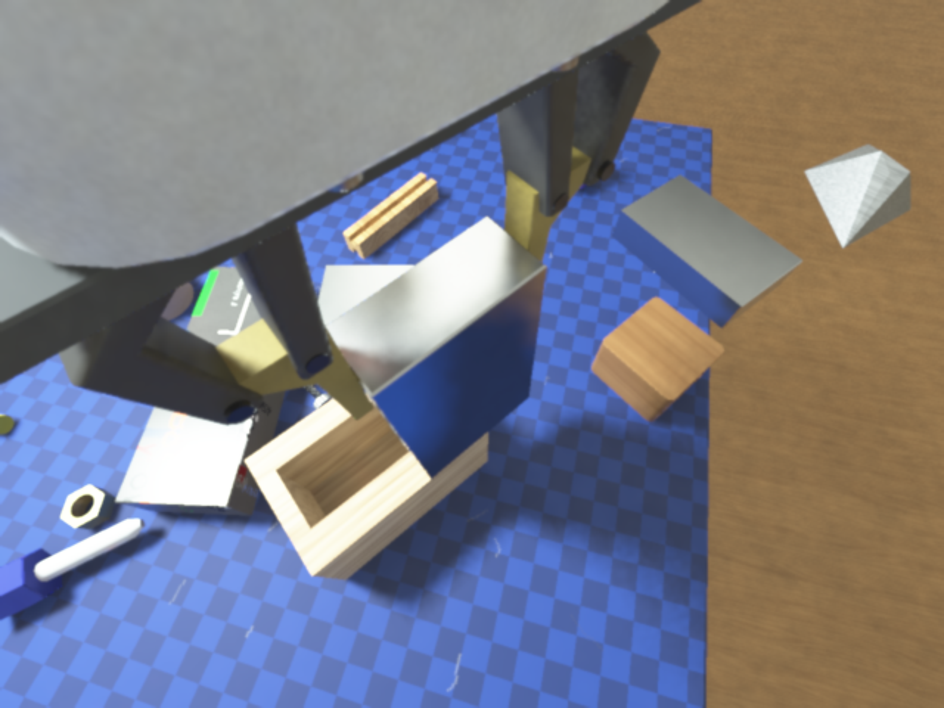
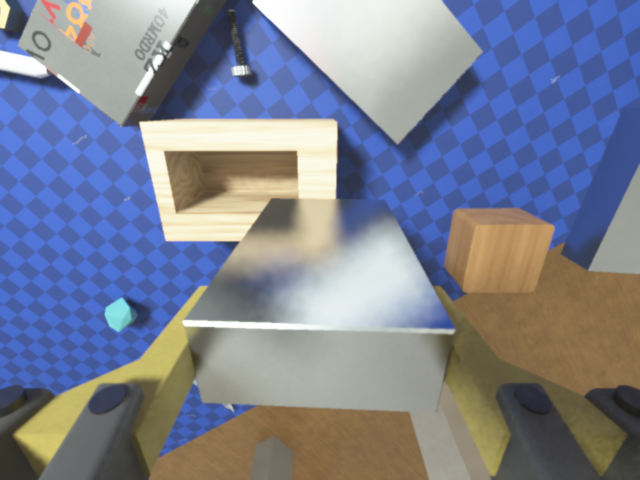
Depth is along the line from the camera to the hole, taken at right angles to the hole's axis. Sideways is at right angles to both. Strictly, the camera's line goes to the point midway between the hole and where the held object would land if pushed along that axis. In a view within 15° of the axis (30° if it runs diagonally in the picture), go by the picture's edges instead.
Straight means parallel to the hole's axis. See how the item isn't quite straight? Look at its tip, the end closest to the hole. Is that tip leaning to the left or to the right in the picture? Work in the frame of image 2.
Right

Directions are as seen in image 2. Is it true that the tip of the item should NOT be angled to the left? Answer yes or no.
no

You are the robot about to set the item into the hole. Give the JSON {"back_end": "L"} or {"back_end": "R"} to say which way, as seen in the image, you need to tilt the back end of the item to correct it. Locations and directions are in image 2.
{"back_end": "R"}

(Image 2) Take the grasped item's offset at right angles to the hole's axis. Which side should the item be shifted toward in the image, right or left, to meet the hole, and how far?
Left, 44.8 mm

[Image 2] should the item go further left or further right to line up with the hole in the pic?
further left

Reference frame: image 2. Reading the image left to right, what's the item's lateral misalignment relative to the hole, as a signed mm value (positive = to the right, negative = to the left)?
+44.8 mm
